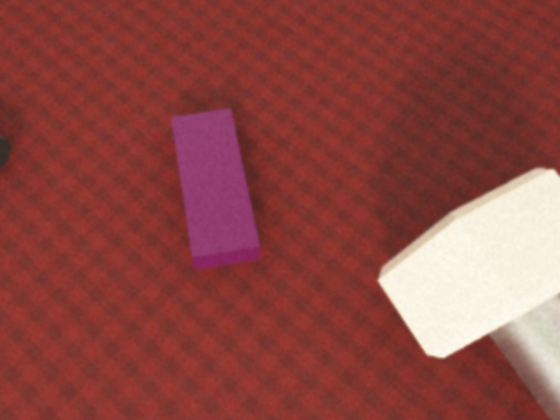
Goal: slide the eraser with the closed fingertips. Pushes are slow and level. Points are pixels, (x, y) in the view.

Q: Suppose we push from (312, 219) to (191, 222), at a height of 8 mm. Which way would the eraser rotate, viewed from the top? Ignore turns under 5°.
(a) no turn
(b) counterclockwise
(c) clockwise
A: c
